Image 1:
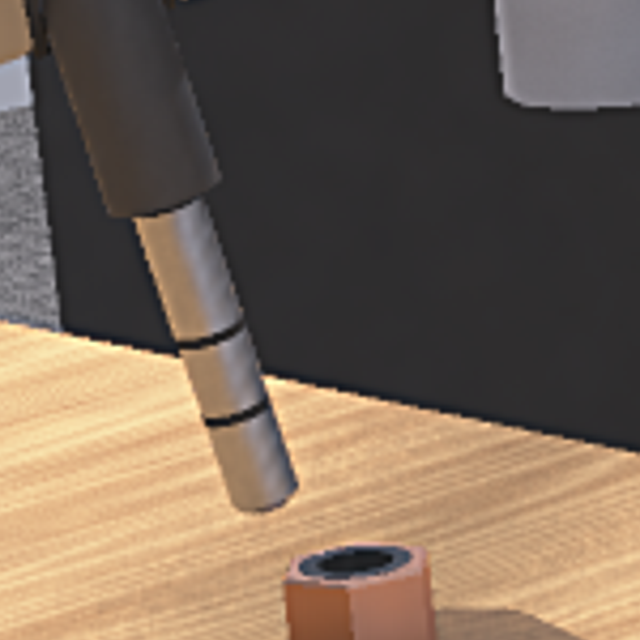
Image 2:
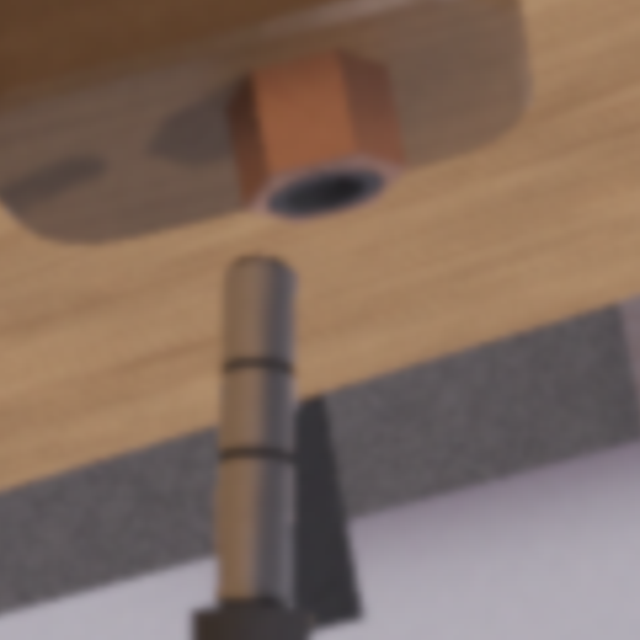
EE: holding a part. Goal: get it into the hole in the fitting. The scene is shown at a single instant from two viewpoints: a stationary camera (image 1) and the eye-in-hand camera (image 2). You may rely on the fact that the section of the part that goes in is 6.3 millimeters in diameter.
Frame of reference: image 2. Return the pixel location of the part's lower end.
(260, 263)

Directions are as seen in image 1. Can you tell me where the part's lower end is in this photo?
(268, 504)

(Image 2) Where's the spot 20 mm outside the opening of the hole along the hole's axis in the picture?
(368, 417)

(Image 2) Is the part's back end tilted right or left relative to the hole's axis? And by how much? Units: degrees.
Left, 12°

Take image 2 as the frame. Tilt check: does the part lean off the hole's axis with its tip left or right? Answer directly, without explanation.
Right

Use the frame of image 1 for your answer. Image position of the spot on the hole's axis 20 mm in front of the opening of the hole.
(331, 347)

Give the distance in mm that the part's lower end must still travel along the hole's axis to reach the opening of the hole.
6 mm

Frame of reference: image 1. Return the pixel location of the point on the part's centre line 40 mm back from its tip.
(128, 87)

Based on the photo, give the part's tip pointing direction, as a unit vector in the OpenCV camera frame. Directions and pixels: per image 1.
[0.29, 0.88, 0.37]

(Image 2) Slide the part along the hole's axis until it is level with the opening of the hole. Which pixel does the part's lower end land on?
(248, 196)

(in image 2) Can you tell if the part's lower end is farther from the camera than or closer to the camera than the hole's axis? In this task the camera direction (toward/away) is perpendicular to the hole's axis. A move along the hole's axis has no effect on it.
Closer

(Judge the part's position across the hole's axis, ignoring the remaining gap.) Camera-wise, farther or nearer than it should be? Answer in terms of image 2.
Nearer

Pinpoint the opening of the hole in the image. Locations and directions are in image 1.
(355, 562)

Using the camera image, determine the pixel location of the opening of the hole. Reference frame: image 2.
(325, 193)

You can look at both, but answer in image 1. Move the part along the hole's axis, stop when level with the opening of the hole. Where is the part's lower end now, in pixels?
(275, 567)

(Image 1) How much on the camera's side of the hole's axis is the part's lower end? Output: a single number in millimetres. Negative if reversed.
-1
